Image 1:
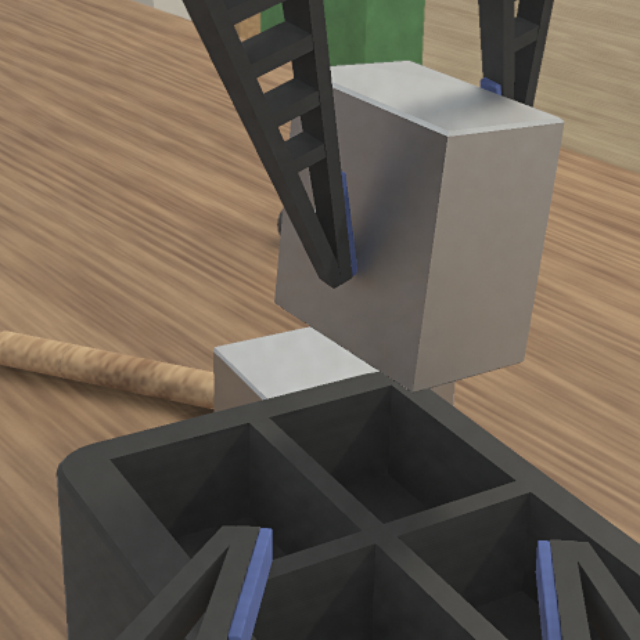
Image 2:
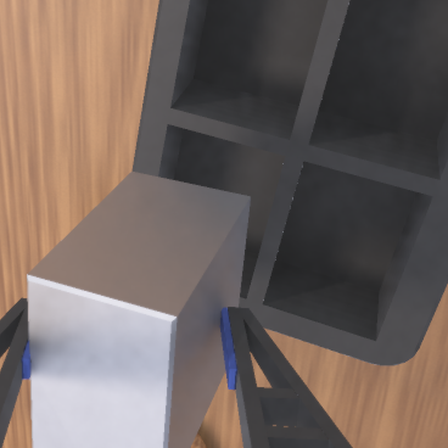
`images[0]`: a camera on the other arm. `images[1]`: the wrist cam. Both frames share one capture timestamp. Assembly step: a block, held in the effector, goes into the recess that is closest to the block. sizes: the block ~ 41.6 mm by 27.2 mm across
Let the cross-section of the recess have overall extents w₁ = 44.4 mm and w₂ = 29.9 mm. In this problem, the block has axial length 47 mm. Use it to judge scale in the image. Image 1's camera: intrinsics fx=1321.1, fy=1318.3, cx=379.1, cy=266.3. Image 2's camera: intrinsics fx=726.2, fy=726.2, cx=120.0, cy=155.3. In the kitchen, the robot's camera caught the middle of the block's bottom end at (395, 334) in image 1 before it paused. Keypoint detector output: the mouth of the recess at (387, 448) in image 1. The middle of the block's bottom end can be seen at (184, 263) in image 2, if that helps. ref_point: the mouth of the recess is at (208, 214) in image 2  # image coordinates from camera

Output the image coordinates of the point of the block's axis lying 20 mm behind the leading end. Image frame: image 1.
(408, 236)
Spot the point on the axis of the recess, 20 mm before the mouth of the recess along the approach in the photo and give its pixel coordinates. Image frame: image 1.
(391, 357)
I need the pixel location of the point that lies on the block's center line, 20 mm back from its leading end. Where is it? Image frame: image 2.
(152, 311)
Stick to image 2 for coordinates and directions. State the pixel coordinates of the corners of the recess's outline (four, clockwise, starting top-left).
(167, 123), (285, 156), (246, 299), (142, 265)
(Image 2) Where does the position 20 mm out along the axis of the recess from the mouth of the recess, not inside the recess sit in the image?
(188, 255)
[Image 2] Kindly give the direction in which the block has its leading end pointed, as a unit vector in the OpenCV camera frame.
[0.40, -0.37, 0.84]
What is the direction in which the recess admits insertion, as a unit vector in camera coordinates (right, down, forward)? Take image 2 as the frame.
[0.34, -0.41, 0.85]
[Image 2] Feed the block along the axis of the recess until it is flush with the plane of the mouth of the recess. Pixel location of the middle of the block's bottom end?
(210, 210)
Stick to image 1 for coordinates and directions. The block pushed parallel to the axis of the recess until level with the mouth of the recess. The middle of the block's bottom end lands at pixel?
(390, 451)
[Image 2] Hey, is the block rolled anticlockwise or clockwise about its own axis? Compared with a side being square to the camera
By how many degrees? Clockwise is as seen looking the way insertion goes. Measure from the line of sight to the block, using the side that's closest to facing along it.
25° anticlockwise
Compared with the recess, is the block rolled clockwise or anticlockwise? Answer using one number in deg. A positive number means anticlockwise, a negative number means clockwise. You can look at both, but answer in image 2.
7
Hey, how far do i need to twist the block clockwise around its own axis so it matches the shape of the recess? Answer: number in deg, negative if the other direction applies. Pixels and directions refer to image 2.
7
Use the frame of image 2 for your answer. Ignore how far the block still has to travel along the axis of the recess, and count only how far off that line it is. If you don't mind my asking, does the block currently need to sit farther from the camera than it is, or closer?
farther
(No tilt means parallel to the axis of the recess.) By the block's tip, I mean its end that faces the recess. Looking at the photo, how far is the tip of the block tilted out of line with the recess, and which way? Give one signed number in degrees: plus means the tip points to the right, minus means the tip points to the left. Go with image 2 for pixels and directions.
5°
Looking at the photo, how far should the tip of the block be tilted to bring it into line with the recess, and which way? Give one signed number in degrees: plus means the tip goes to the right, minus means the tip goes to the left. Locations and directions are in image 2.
-5°
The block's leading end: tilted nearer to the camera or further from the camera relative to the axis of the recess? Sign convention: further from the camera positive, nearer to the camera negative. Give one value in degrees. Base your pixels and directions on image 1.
-1
